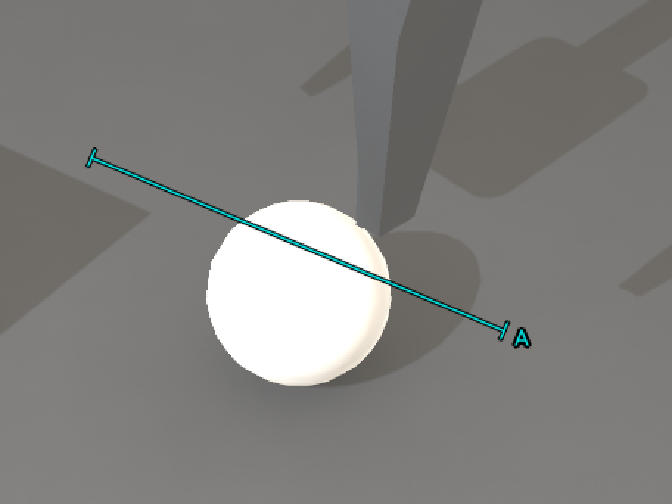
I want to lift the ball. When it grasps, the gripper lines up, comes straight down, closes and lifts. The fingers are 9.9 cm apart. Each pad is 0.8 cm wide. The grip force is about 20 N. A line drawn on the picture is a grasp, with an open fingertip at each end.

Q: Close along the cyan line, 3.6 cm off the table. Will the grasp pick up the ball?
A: No.
